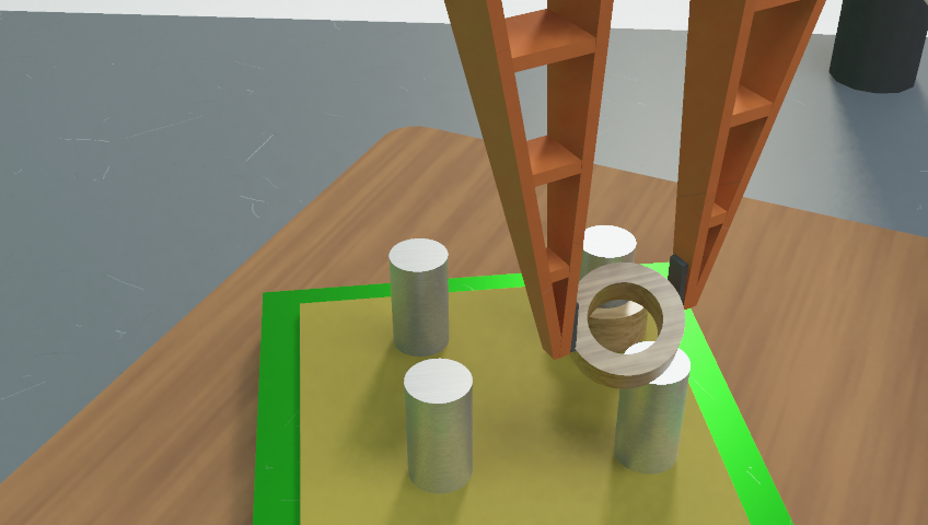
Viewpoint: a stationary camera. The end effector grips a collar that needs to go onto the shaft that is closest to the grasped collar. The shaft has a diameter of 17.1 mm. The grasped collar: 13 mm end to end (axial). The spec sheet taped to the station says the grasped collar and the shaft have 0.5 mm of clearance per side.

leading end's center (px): (621,333)
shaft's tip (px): (656,362)
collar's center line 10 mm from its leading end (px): (624,321)
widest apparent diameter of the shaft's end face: 68 px
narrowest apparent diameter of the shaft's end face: 42 px
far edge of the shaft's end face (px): (658,341)
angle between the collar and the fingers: 35°
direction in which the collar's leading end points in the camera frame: [0.07, 0.35, 0.93]
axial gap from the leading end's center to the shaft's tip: 8.1 mm
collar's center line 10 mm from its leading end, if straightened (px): (624,302)
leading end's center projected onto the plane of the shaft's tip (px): (619,358)

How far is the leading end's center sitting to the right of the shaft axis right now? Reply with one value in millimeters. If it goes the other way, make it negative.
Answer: -9.5

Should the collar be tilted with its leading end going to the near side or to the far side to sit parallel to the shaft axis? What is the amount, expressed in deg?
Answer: near side, 35°

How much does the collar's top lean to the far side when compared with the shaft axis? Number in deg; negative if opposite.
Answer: -35

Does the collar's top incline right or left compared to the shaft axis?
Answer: right

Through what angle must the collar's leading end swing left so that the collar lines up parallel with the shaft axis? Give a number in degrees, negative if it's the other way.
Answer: -3
